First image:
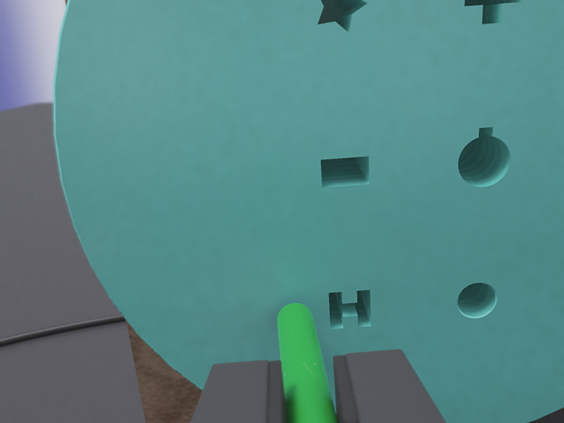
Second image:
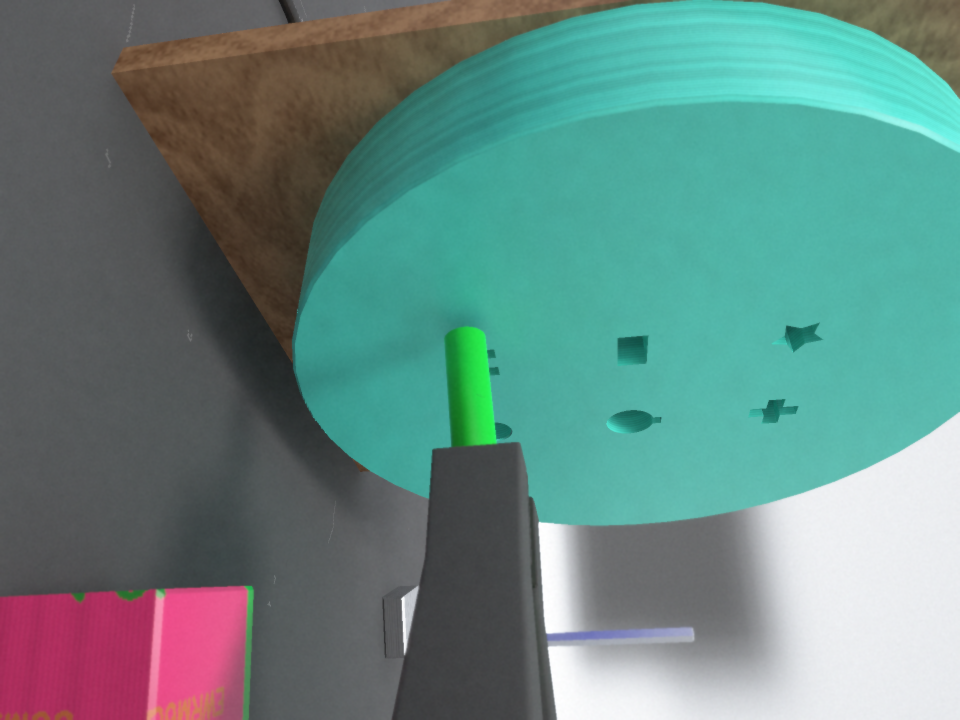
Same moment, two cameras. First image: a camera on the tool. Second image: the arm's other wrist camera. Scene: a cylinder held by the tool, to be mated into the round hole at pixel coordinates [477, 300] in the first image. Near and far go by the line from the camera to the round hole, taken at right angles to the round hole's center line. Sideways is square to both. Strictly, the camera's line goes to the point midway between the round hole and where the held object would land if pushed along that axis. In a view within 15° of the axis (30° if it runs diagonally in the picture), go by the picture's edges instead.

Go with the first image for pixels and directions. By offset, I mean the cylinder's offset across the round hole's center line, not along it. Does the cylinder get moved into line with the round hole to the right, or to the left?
right
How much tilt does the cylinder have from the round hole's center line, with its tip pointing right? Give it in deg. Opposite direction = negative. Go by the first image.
-4
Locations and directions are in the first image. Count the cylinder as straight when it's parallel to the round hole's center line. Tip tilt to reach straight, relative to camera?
3° toward the camera.
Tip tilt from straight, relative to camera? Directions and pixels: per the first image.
3° away from the camera.
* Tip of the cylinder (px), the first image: [295, 319]
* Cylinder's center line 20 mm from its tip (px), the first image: [303, 371]
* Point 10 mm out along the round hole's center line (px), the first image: [495, 325]
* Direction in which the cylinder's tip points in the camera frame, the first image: [-0.06, -0.24, 0.97]
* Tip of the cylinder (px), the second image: [464, 338]
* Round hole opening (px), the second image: [493, 432]
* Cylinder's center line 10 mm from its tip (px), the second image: [468, 386]
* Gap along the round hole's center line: 3 mm
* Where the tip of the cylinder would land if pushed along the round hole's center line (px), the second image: [464, 327]
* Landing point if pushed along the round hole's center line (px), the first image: [294, 313]
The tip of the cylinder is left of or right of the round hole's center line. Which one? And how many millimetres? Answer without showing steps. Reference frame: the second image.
6 mm left
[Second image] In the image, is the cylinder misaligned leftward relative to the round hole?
Yes
